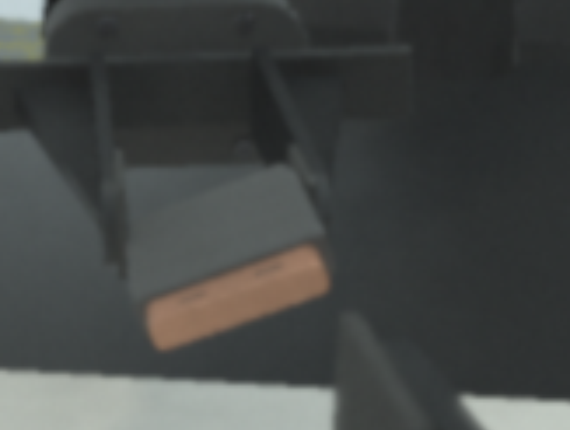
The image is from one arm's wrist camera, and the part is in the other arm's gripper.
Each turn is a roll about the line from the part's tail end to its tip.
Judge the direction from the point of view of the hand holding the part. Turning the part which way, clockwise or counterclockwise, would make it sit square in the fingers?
Counterclockwise
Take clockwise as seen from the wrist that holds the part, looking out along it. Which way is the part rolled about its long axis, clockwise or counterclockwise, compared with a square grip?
Clockwise
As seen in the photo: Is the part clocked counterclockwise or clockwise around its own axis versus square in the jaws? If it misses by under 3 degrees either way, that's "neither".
Counterclockwise
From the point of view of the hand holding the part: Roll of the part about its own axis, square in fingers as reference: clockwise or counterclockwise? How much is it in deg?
Clockwise, 20 degrees
